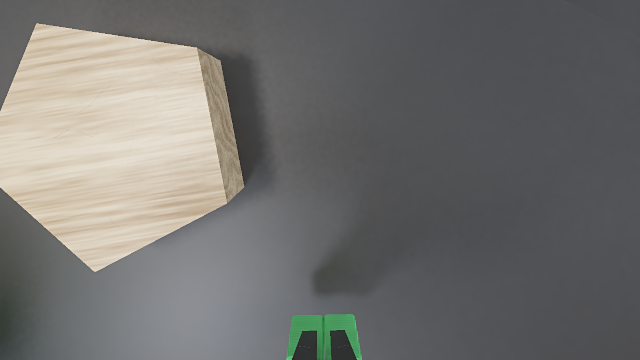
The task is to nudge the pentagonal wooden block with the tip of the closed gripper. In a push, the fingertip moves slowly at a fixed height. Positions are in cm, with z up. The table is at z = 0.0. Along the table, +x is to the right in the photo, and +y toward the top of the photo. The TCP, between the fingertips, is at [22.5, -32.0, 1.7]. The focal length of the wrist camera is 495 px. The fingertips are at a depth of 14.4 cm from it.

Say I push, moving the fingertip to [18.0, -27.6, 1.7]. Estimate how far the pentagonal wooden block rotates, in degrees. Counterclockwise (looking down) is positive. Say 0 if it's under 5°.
0

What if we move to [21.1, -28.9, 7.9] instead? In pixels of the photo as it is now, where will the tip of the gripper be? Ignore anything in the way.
[240, 308]
